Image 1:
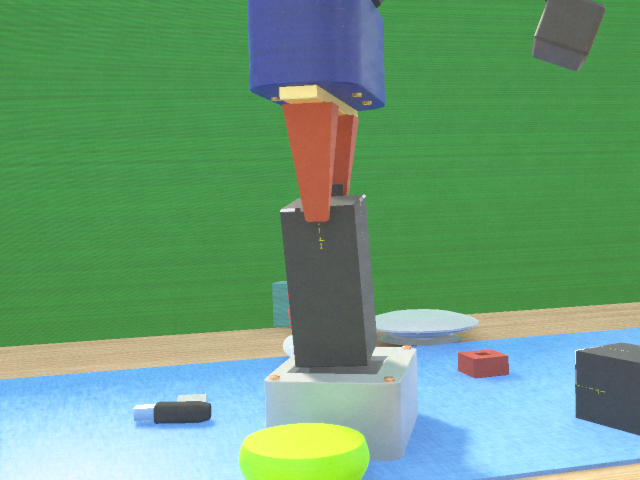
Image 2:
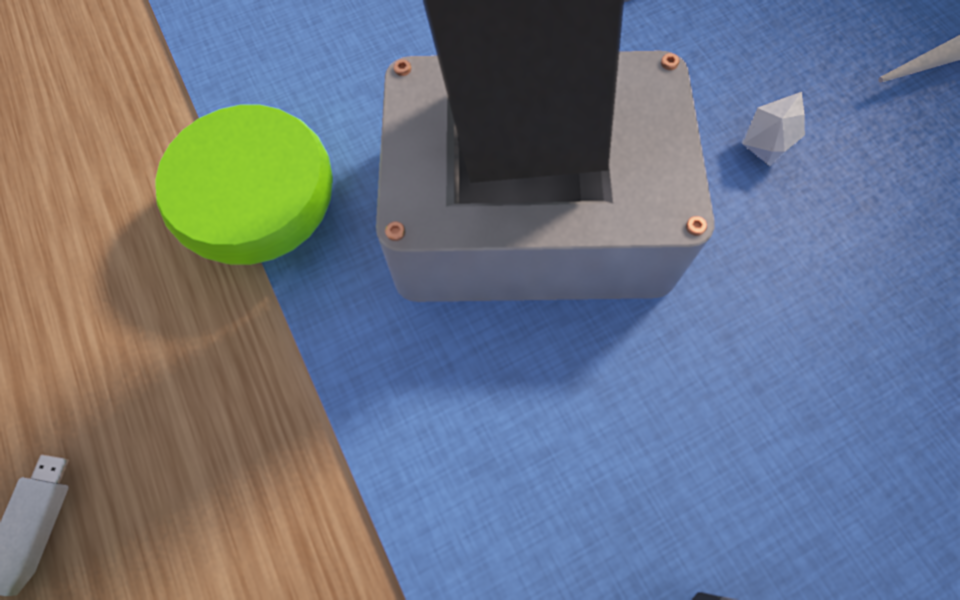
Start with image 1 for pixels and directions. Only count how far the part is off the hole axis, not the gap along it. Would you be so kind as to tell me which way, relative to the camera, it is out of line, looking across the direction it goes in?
Away from the camera
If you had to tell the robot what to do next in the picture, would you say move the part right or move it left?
I'd say move it right.
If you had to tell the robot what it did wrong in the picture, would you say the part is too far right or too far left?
I'd say it's too far left.
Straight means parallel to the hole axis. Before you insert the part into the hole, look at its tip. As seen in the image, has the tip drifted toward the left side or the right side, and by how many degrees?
The right side, 3 degrees
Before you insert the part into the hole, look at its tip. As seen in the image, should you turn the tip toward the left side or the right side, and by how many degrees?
The left side, 3 degrees
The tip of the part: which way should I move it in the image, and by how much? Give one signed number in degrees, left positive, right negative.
3°
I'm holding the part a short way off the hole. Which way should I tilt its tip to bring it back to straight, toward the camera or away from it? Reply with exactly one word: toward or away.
toward
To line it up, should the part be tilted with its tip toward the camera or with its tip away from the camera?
Tilt it 7° with its tip toward the camera.
